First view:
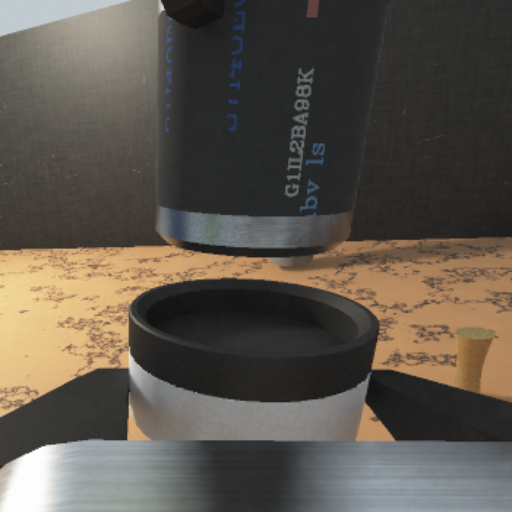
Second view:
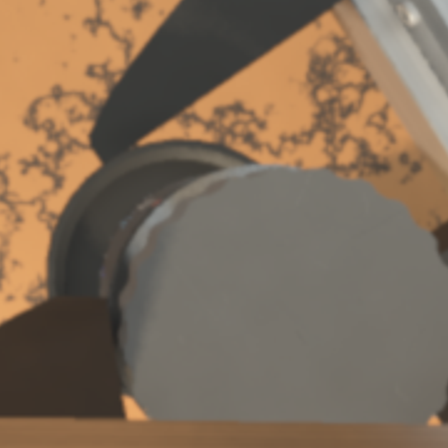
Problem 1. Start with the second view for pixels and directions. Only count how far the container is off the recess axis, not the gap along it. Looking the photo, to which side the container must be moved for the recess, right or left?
Left
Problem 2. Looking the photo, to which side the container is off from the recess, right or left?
Right
